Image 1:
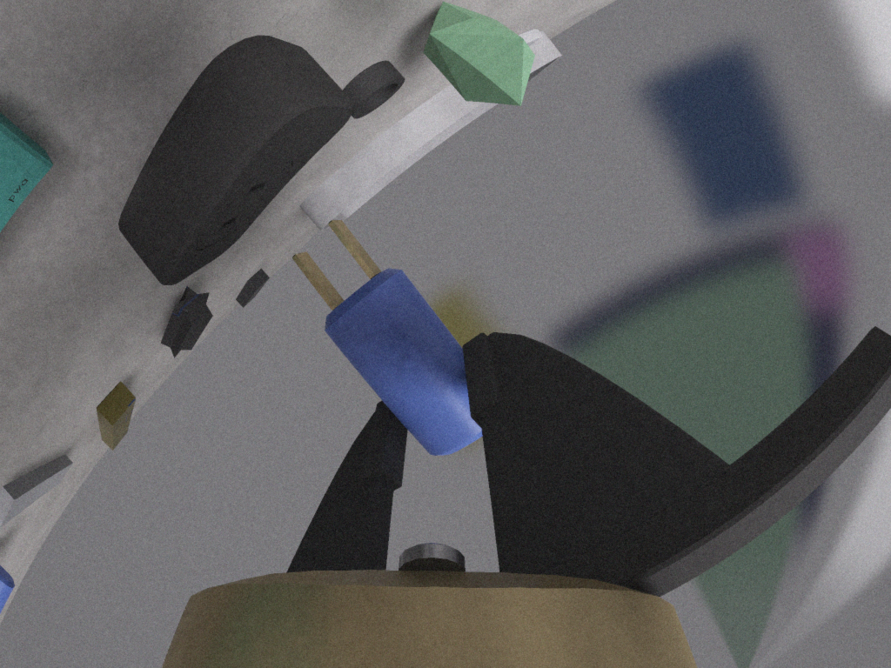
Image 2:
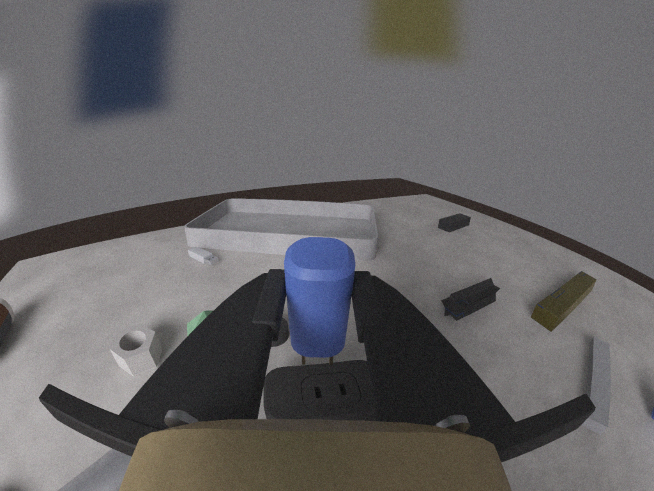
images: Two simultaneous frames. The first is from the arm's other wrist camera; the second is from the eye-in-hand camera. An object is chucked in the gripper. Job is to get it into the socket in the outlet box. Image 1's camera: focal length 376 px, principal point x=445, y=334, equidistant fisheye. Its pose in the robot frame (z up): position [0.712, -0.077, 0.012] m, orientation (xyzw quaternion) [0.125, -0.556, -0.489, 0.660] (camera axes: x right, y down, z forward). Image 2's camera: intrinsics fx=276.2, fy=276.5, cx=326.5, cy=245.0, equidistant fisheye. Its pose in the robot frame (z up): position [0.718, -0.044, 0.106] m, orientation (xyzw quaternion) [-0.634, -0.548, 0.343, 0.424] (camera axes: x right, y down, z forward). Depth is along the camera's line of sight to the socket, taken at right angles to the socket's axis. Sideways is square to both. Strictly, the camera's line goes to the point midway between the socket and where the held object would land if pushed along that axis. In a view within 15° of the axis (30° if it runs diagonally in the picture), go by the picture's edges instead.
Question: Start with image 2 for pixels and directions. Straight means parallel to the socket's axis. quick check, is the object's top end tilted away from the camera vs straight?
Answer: no
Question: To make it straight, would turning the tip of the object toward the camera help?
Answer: Yes
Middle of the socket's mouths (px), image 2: x=330, y=390
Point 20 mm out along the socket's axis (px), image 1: x=295, y=264
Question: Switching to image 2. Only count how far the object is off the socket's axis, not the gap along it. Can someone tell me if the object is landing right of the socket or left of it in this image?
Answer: It's landing left of it.
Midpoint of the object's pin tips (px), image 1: x=316, y=237
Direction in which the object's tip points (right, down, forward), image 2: [-0.04, 0.83, 0.56]
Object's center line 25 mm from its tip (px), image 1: x=376, y=316
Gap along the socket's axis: 1.84 cm
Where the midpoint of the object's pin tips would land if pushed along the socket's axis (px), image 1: x=269, y=184
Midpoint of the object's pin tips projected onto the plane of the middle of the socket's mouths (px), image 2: x=317, y=382
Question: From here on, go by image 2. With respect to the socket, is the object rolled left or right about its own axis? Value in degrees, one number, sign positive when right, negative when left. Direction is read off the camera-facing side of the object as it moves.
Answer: -9
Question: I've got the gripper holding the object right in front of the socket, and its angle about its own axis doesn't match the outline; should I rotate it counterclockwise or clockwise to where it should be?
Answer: Rotate it 9° counterclockwise.
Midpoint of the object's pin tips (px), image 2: x=317, y=359
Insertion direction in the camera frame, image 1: [-0.61, -0.71, -0.35]
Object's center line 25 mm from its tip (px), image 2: x=318, y=327
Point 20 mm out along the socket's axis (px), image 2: x=332, y=365
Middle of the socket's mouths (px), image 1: x=243, y=205
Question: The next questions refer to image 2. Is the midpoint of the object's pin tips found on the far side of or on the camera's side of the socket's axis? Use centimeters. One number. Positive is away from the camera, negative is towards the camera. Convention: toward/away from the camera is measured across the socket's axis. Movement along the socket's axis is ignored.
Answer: 0.45
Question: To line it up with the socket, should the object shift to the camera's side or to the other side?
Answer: the camera's side
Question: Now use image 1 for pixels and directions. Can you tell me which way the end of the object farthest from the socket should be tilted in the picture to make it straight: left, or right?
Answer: Right
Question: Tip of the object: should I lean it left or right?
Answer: Left.
